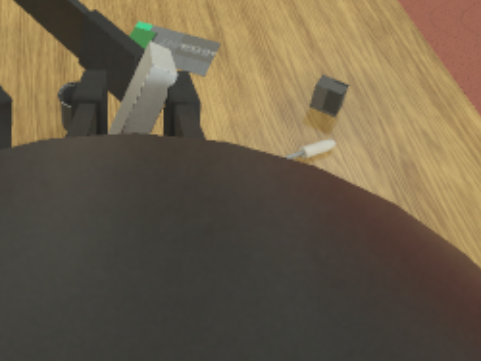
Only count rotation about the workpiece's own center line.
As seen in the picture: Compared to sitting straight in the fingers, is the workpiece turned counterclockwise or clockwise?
Clockwise
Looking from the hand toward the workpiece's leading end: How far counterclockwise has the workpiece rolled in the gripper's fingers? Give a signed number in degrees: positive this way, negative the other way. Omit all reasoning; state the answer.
-23
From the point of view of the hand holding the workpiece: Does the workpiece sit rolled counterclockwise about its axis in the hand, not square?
No
